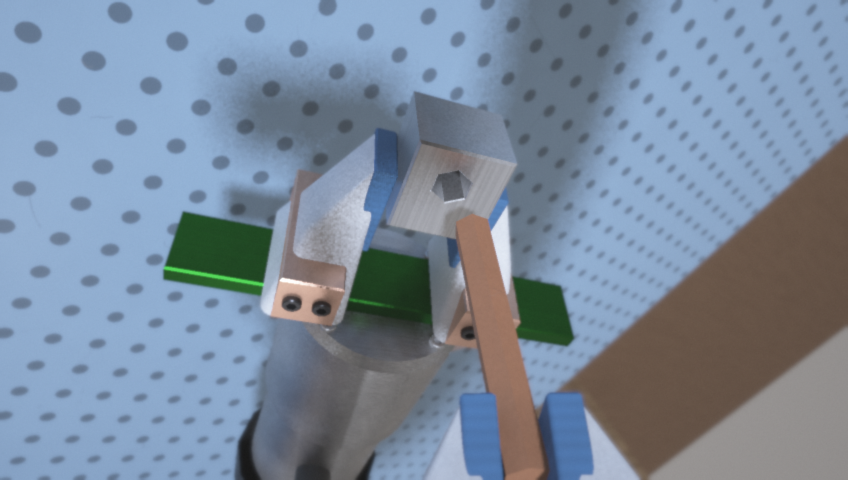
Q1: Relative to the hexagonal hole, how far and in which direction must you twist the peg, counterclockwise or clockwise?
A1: Twist it 20° clockwise.
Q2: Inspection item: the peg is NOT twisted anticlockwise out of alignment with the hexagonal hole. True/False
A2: False
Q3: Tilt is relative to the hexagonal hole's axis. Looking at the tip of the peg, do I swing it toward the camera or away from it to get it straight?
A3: Away
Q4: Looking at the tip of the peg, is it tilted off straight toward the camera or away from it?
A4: Toward
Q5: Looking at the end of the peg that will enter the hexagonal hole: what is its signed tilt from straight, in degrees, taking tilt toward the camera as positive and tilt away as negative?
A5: 4°
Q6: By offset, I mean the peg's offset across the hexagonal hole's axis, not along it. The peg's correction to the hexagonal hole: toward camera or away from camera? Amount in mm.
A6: Toward camera, 3.9 mm.
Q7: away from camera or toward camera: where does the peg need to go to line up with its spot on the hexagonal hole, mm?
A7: toward camera, 3.9 mm
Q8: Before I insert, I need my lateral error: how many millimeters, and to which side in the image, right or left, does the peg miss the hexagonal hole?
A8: 2.8 mm, right
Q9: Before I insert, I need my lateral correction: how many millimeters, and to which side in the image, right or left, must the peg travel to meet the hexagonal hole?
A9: 2.8 mm, left
